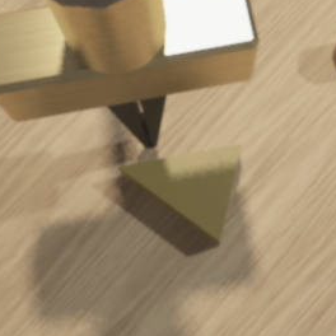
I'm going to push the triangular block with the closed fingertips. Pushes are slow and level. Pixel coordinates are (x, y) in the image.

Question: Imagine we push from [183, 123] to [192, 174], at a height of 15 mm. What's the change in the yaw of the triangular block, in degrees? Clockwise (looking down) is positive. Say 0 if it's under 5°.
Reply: 0

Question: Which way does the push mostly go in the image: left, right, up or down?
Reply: down
